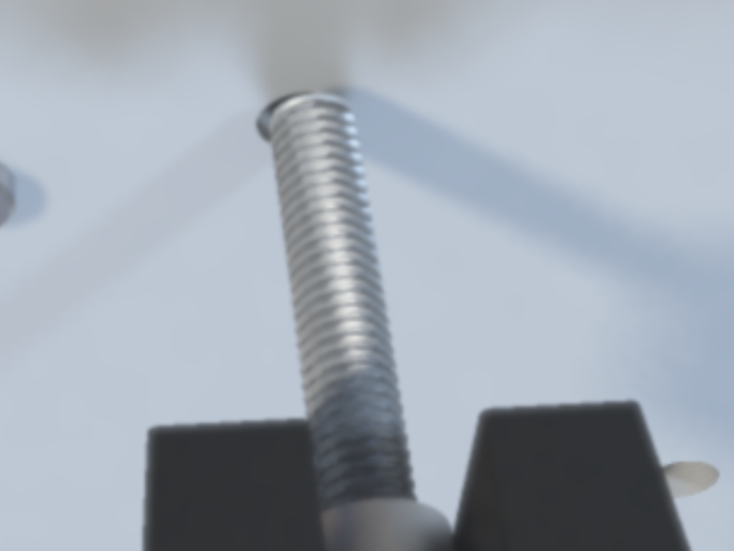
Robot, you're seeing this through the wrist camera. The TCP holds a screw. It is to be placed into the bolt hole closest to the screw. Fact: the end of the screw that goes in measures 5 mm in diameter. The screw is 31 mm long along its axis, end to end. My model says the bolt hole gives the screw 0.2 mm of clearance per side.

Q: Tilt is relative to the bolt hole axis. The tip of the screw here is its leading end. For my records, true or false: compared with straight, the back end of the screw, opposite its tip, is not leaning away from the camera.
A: True

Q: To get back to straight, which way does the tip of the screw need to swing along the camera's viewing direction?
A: Toward the camera

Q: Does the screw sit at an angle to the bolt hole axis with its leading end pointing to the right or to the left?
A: Left

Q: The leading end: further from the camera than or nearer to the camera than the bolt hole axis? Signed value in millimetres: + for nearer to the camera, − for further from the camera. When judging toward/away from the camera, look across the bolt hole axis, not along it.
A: +2

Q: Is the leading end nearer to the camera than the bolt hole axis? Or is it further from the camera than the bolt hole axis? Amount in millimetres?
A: Nearer, 2 mm

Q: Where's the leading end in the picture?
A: [312, 119]

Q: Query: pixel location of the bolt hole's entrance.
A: [303, 121]

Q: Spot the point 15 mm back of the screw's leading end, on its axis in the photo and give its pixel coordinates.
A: [344, 344]

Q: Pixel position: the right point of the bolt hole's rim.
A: [351, 116]

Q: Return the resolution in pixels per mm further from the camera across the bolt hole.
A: 10.7

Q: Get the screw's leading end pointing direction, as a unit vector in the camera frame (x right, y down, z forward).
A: [-0.07, -0.80, 0.59]

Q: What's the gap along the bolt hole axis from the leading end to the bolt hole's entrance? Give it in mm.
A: 2 mm

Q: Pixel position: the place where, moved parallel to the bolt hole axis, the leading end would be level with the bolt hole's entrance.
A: [309, 95]

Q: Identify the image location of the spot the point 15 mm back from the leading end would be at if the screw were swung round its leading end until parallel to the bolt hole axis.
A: [336, 350]
